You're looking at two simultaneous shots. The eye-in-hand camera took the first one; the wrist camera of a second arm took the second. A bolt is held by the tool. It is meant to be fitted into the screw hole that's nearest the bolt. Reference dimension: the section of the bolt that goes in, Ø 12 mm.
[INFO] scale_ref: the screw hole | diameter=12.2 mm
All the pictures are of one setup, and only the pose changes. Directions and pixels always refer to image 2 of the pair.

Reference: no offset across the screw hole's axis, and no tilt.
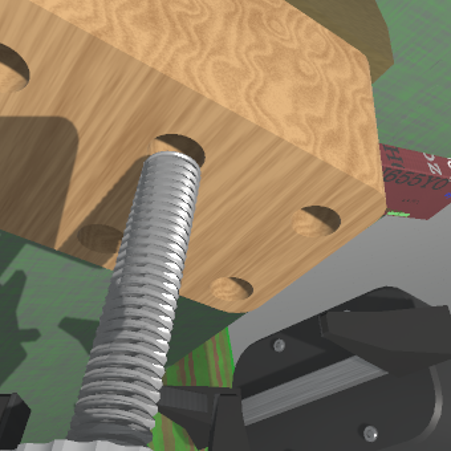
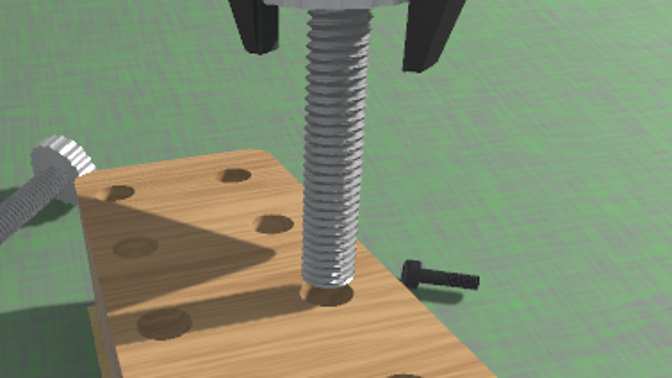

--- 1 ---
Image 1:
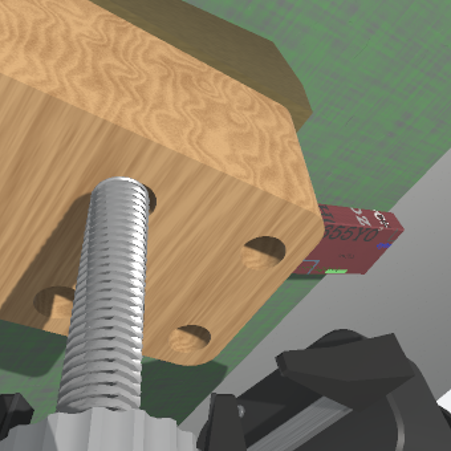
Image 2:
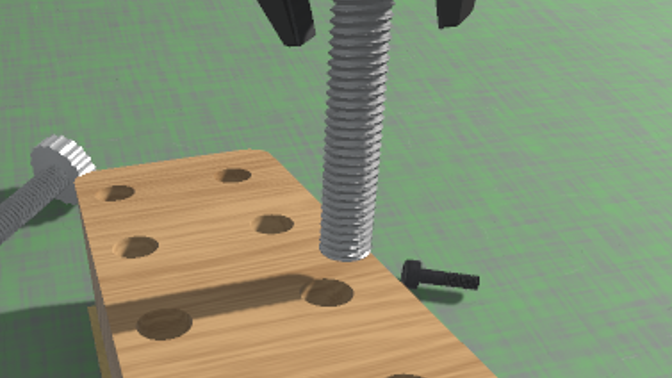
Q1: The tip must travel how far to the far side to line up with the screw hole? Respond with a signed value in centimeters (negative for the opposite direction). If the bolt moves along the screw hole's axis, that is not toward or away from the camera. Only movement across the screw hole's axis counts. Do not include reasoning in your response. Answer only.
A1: -0.7
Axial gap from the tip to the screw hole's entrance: 0.7 cm

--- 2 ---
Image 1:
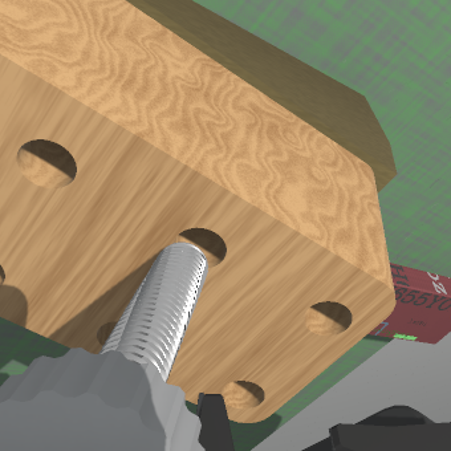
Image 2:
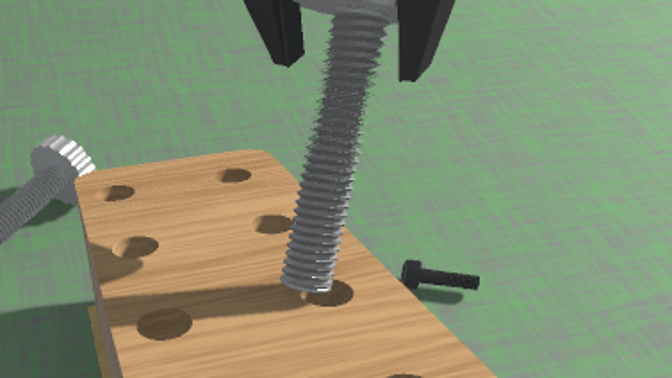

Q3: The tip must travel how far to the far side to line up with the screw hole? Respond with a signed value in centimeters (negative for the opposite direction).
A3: +0.1
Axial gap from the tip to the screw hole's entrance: 0.2 cm
